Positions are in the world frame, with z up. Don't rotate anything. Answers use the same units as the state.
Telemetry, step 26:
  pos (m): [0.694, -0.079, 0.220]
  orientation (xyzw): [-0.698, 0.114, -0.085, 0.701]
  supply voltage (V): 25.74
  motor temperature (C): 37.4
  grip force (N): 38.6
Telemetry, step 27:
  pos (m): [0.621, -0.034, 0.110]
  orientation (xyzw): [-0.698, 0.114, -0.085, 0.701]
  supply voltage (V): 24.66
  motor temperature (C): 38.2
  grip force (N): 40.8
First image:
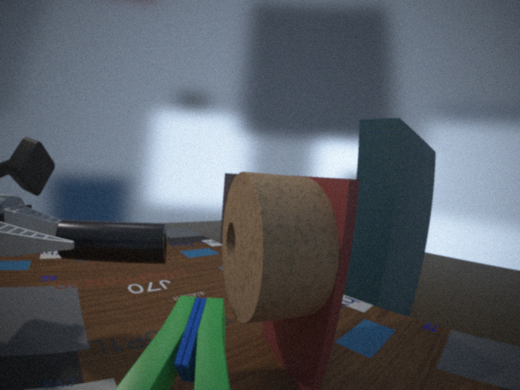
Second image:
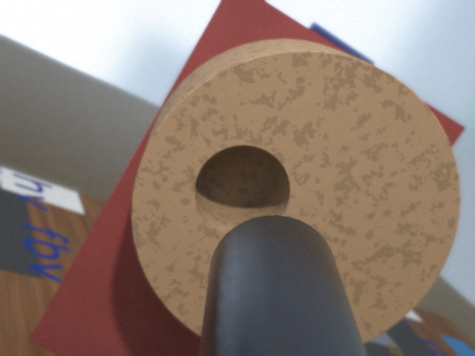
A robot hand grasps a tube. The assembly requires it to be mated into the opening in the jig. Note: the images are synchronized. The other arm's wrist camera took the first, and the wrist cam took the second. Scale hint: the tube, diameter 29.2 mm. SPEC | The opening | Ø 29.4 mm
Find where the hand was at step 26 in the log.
[0.694, -0.079, 0.220]
